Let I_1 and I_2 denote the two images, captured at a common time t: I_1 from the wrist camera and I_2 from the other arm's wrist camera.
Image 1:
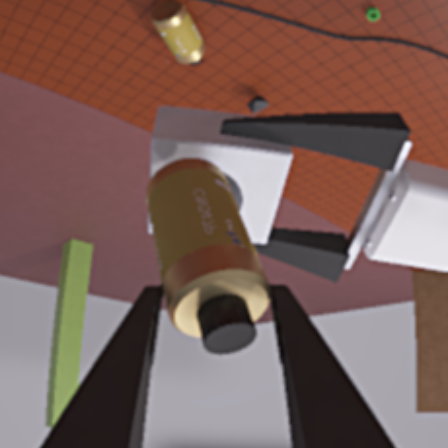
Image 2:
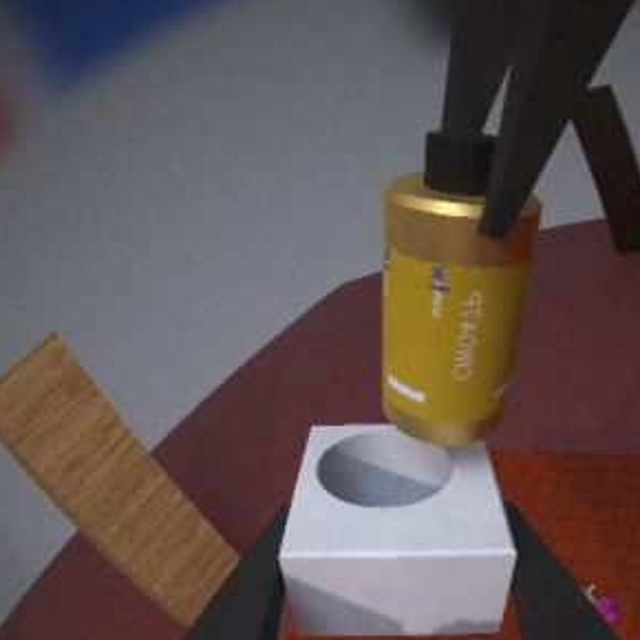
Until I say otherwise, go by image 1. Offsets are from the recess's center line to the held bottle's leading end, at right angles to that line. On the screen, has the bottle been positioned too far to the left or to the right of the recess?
It has been positioned too far to the left.

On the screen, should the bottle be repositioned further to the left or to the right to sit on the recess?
It should be repositioned further to the right.

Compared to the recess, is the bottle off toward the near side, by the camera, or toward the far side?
Toward the near side, 18.2 mm.

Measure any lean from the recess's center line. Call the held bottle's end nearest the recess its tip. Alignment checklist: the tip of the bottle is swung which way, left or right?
left

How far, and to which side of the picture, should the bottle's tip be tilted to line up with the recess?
13° to the right

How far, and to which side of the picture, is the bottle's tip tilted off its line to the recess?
13° to the left
